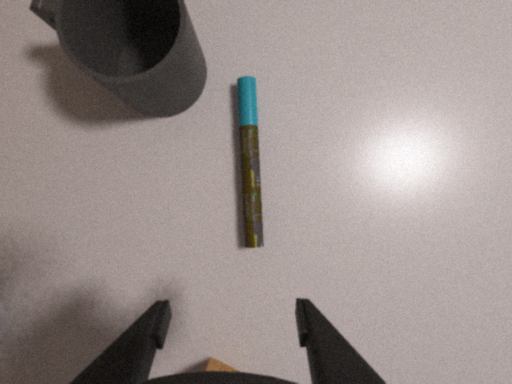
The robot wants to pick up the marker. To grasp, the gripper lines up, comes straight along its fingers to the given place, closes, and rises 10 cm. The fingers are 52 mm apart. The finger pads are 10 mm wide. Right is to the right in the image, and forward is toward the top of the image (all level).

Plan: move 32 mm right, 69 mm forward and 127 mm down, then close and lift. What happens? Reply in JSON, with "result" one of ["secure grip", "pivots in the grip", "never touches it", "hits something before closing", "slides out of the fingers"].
{"result": "hits something before closing"}
